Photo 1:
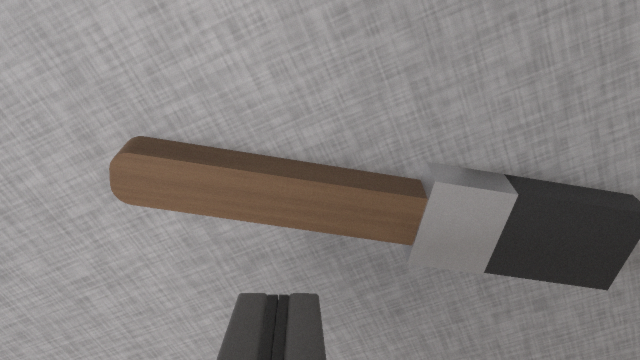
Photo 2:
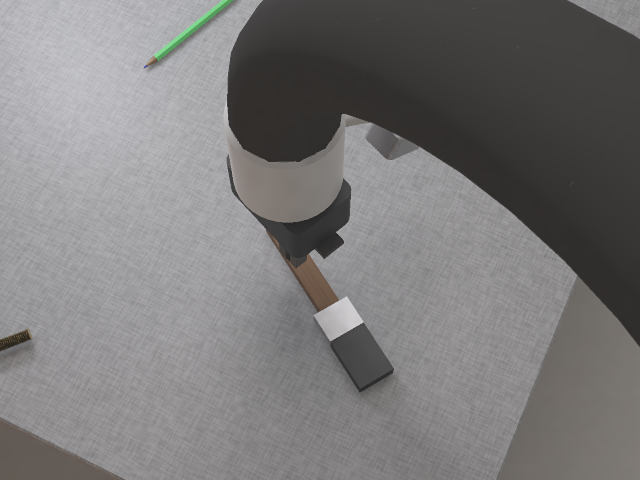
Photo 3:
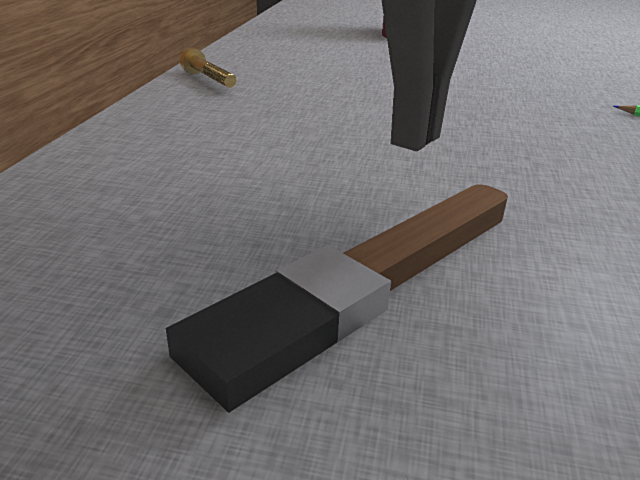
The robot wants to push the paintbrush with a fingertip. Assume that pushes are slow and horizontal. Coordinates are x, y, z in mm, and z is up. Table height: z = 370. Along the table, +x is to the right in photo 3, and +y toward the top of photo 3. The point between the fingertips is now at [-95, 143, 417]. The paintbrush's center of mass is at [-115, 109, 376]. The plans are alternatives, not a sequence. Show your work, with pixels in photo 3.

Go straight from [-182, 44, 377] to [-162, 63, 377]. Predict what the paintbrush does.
Center of mass: [361, 274]
Path: [134, 401] to [217, 355]
The line of the push goes through the center of mass.
That leaves almost no lever to turn it.
Answer: It slides along with almost no turn.

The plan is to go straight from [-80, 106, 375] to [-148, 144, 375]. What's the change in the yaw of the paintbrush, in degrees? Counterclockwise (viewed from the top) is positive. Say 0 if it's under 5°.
Center of mass: [361, 274]
Path: [454, 284] to [280, 228]
Looking along the push, its line passes 15 mm right of the center of mass.
Pushing on the right turns it counterclockwise.
Answer: 45

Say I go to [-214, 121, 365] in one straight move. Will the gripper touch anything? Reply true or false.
Path of the gripper's tip: [415, 140] to [110, 275]
Height above the table: 47 mm to -5 mm
After 119 mm, a finger hits the table at [127, 259].
Answer: true

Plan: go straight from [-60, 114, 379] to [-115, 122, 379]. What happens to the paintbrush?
Center of mass: [361, 274]
Path: [506, 267] to [359, 250]
Looking along the push, its line passes 13 mm right of the center of mass.
Pushing on the right turns it counterclockwise.
Answer: It slides, and turns counterclockwise by about 15° (seen from above).

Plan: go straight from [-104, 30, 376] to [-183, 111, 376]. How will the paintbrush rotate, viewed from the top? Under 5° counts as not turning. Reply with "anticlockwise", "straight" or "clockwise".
Center of mass: [361, 274]
Path: [422, 453] to [181, 268]
Looking along the push, its line passes 47 mm left of the center of mass.
Pushing on the left turns it clockwise.
Answer: clockwise

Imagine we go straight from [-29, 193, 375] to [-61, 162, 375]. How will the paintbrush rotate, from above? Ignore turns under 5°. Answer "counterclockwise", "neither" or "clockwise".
Center of mass: [361, 274]
Path: [522, 185] to [472, 213]
The line of the push goes through the center of mass.
That leaves almost no lever to turn it.
Answer: neither
